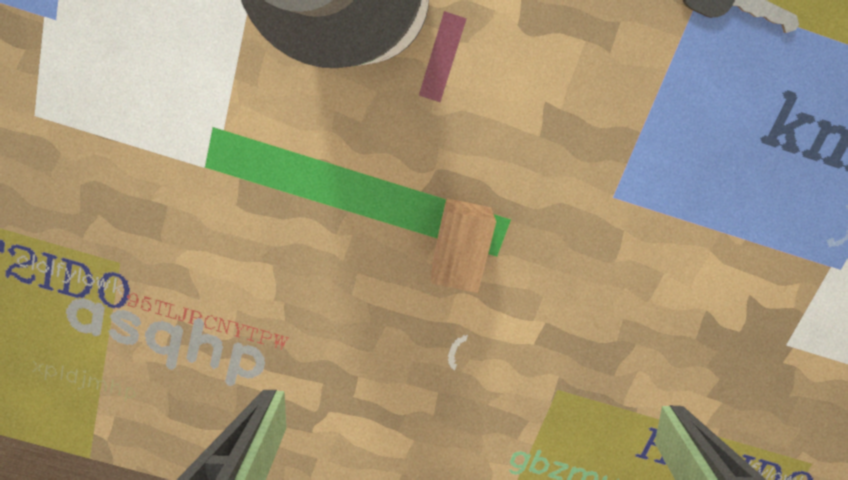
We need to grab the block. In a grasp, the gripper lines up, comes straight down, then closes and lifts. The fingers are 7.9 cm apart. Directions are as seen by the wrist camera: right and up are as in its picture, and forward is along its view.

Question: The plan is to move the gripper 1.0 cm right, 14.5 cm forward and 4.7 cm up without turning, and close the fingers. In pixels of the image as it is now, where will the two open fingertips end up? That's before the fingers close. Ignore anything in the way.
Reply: [381, 216] and [551, 222]

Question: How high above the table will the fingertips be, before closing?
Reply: 1.7 cm

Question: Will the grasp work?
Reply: Yes.

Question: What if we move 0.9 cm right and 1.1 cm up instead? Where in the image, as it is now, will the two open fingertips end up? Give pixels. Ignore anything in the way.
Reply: [328, 356] and [700, 371]

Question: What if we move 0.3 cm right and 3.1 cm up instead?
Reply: [298, 262] and [670, 276]

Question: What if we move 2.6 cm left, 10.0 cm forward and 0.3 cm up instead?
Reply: [279, 327] and [484, 334]

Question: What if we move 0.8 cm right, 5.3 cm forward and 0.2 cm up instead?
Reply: [353, 350] and [613, 360]

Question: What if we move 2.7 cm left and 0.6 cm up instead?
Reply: [160, 380] and [531, 394]

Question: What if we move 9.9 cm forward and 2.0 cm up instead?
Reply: [347, 281] and [552, 288]

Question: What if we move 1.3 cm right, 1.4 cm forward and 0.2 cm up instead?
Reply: [352, 383] and [686, 396]

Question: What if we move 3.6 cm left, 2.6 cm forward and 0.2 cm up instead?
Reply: [170, 374] and [477, 386]
